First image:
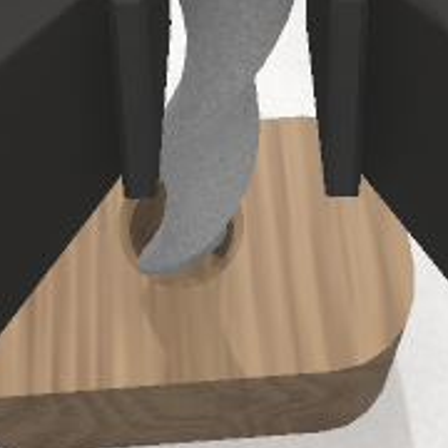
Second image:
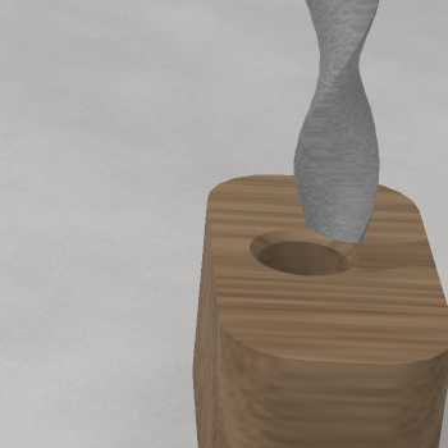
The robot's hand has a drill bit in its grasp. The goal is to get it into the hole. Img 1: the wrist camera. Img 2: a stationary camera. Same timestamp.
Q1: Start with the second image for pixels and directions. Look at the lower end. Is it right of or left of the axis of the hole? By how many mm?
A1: Right, 3.7 mm
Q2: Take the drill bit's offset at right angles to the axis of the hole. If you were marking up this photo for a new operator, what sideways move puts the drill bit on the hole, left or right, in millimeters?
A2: Left, 3.7 mm
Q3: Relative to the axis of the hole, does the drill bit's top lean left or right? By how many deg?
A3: Left, 5°
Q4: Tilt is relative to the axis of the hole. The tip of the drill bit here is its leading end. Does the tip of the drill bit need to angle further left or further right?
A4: Further left
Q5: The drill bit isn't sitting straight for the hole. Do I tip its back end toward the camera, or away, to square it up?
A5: Toward
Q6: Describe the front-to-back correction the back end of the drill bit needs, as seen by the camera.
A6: Leaning toward the camera
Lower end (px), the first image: x=183, y=244
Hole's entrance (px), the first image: x=181, y=223
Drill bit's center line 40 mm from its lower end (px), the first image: x=217, y=39
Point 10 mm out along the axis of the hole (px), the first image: x=176, y=188
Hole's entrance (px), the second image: x=304, y=252
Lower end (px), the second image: x=334, y=230
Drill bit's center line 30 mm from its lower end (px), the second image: x=340, y=12
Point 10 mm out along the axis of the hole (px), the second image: x=311, y=184
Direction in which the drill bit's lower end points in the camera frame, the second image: [0.04, 0.94, 0.34]
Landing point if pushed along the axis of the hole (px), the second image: x=332, y=252
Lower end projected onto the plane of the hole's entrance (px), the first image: x=184, y=255
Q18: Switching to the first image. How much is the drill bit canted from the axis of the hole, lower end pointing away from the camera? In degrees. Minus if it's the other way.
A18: -3
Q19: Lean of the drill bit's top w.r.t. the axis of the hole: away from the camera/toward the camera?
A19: Away
